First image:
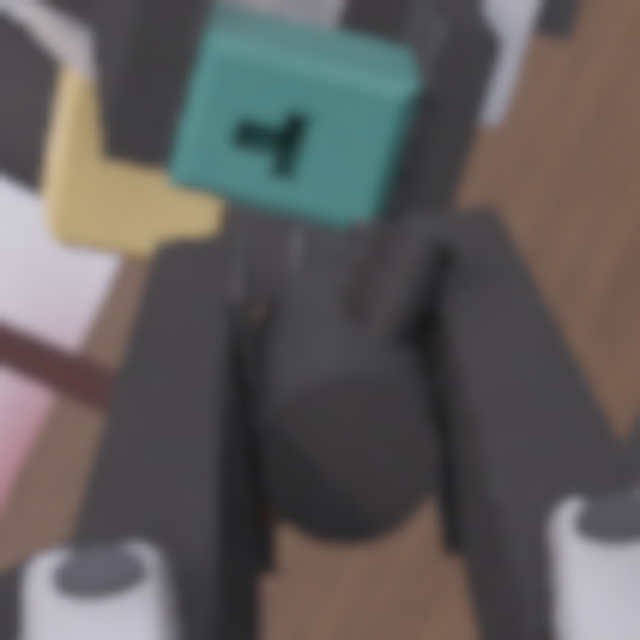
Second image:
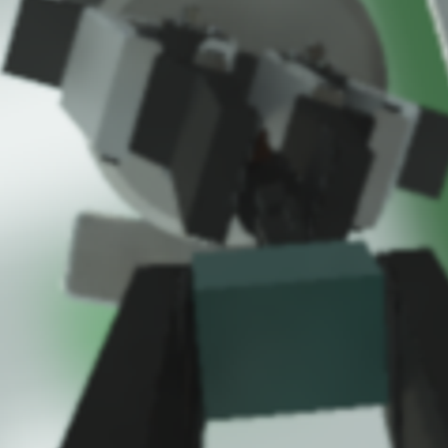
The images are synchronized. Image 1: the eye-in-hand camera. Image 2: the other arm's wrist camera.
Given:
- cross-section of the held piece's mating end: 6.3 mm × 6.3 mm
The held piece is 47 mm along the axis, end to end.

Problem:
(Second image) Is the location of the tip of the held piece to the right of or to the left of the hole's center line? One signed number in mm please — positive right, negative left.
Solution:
+4.8
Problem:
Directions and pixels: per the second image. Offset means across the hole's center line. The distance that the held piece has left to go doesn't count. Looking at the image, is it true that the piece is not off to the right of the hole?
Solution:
No
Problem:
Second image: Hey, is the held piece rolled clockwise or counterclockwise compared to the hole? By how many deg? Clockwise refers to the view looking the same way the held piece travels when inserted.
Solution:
clockwise, 6.4°
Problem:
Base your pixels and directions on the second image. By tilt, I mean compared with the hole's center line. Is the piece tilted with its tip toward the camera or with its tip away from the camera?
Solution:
It's tilted 1.6° with its tip toward the camera.
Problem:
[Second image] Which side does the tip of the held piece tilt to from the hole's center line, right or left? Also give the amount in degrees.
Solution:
right, 1.2°
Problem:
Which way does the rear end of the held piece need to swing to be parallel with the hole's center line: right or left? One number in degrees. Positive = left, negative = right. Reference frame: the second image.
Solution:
-1.2
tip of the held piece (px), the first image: (328, 242)
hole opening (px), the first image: (269, 143)
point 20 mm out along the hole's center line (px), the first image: (272, 207)
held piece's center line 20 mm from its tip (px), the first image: (336, 321)
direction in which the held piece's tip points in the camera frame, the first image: [-0.05, -0.25, 0.97]
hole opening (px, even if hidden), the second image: (264, 299)
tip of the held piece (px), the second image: (285, 240)
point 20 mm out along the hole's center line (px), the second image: (254, 254)
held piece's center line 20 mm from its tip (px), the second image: (273, 210)
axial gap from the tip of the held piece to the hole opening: 25.8 mm
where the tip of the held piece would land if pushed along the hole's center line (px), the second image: (303, 296)
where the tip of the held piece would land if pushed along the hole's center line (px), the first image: (318, 155)
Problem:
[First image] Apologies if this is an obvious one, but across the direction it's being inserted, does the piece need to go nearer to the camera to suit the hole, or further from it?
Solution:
nearer
